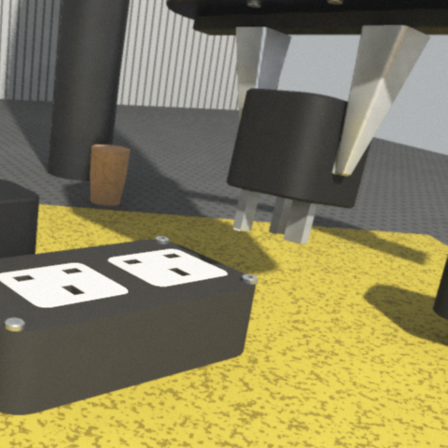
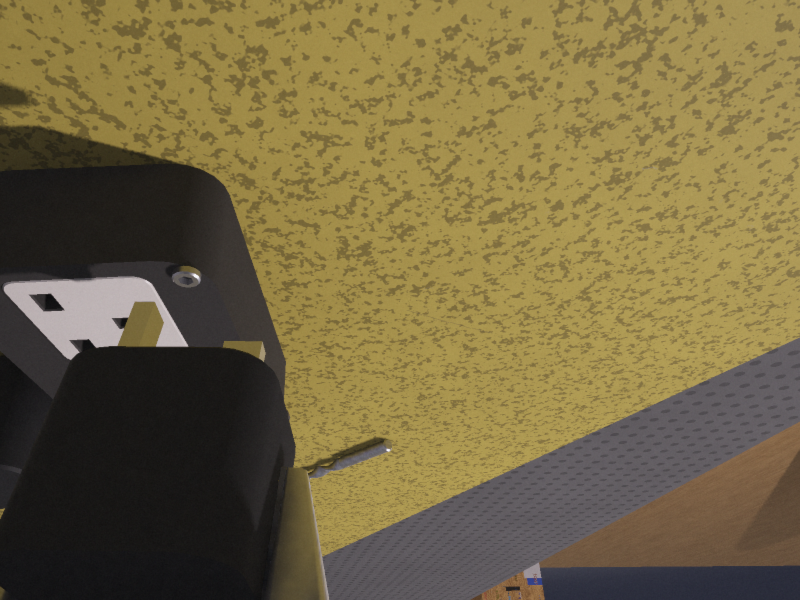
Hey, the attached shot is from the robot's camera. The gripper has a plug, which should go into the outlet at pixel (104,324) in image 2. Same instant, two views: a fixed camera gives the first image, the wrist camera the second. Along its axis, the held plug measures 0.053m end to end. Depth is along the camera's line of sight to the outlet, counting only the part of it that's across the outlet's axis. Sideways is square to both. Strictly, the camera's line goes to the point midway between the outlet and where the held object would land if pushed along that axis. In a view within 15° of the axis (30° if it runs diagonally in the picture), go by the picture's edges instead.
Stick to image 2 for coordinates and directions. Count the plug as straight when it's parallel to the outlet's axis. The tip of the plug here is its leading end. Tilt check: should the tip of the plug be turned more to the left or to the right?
left
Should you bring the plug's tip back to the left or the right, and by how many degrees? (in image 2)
The left, 7°
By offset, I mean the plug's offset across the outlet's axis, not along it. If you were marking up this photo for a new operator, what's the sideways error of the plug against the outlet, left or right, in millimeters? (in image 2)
Right, 23 mm
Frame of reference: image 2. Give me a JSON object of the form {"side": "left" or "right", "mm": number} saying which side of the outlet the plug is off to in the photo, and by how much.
{"side": "right", "mm": 23}
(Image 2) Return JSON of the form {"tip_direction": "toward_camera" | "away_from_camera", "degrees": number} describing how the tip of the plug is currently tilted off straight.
{"tip_direction": "away_from_camera", "degrees": 7}
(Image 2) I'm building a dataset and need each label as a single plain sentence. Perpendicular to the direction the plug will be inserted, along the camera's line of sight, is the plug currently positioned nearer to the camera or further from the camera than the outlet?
It is positioned nearer to the camera.
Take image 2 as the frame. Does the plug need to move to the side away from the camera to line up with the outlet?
Yes
